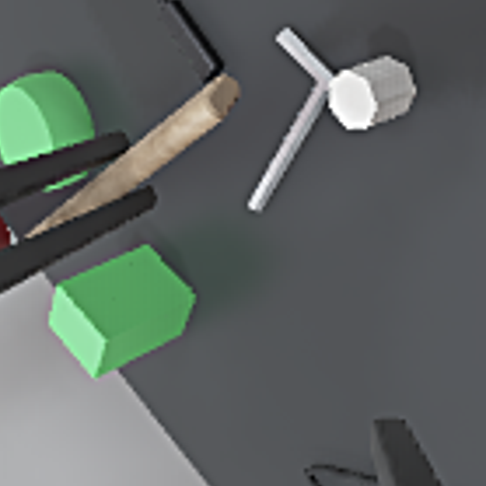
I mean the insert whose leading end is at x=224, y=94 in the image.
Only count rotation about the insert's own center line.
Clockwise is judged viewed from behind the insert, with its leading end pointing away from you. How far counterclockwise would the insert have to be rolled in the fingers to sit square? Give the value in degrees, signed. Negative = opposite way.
+24.3
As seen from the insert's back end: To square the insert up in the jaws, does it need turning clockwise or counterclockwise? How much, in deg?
24.3° counterclockwise
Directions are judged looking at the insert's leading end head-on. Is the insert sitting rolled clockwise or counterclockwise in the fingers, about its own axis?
Counterclockwise
